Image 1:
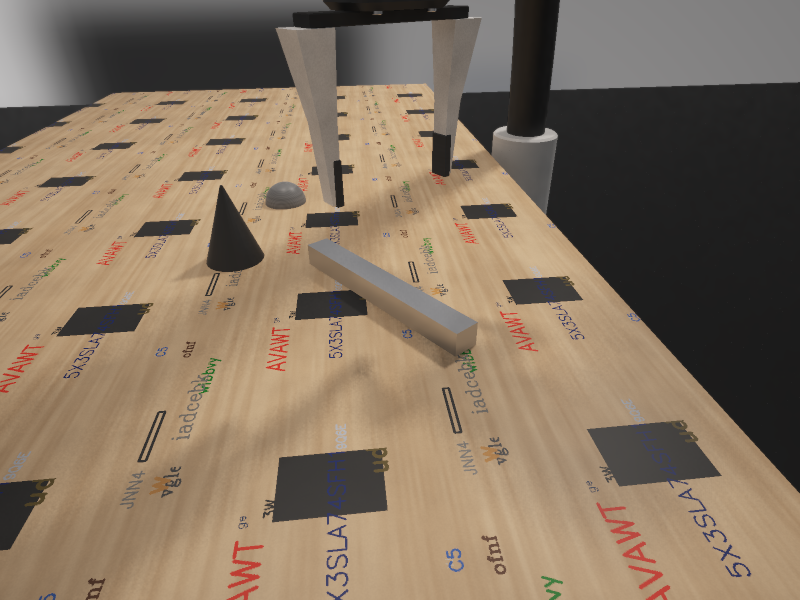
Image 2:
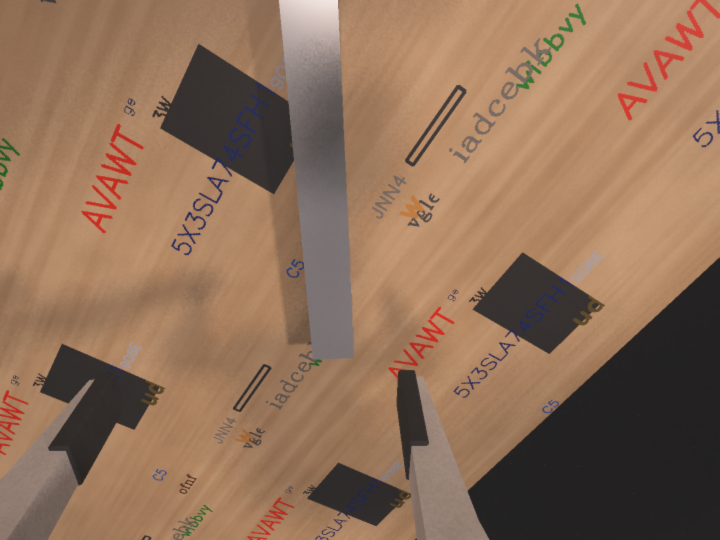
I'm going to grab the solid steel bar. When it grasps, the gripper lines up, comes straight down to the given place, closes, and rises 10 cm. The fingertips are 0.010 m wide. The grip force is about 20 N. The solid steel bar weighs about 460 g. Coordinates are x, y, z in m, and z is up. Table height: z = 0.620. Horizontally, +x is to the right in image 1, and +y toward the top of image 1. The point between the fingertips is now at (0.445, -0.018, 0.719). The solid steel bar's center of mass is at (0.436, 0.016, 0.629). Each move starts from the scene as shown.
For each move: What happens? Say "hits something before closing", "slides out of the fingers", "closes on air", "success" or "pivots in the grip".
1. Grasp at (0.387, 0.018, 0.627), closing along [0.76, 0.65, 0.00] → hits something before closing
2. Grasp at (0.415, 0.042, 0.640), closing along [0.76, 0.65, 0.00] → closes on air
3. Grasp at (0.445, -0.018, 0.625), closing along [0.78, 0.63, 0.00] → success
